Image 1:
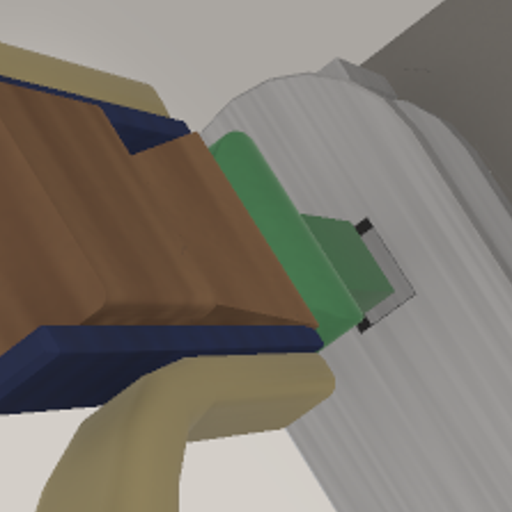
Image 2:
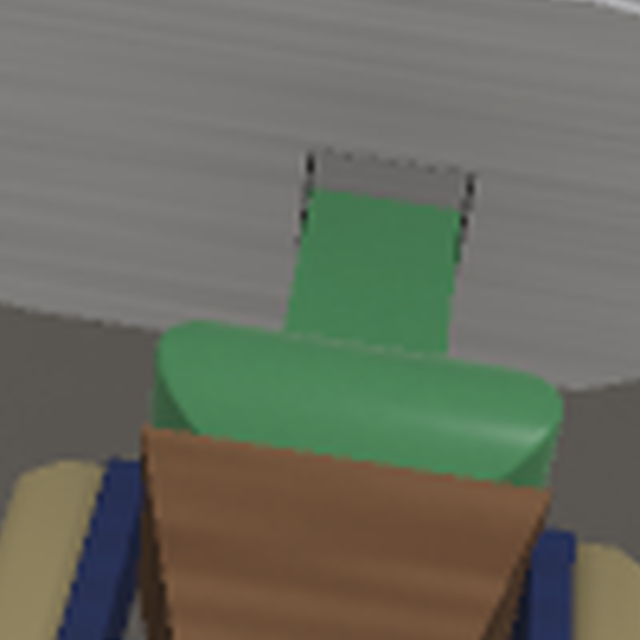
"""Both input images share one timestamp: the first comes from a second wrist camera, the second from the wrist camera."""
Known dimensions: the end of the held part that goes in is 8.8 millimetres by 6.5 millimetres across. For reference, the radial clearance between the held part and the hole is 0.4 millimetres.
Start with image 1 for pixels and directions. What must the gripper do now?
It's lined up and straight, so slide it straight in.
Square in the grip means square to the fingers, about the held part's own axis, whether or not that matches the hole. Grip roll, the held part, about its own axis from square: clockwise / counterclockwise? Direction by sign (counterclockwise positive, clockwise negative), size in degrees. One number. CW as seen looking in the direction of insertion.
0.0
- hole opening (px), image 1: (364,275)
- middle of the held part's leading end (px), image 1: (350,274)
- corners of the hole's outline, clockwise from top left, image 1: (314,257), (366,218), (414,293), (361,332)
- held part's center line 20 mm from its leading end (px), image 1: (235,265)
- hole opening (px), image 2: (384,211)
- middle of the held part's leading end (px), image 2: (380,239)
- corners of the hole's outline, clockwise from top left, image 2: (312,151), (472,175), (455,269), (300,245)
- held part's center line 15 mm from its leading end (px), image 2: (353,414)
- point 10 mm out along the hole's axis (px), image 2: (368,319)
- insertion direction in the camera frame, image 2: [0.12, -0.61, 0.78]
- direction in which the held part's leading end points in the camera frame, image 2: [0.12, -0.61, 0.78]
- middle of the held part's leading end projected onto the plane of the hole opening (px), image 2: (384,211)
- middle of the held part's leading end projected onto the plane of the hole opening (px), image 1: (364,275)
